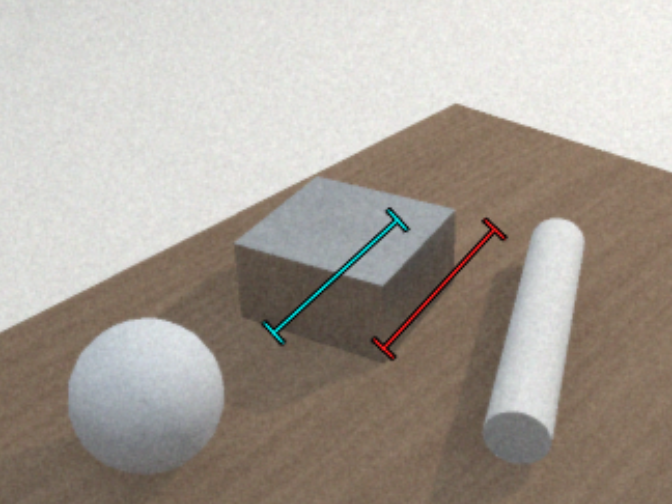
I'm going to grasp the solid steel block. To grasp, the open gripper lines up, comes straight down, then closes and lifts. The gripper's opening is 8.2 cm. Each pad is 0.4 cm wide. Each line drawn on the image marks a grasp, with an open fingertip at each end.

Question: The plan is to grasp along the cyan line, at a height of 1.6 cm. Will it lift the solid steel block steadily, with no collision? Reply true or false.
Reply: true
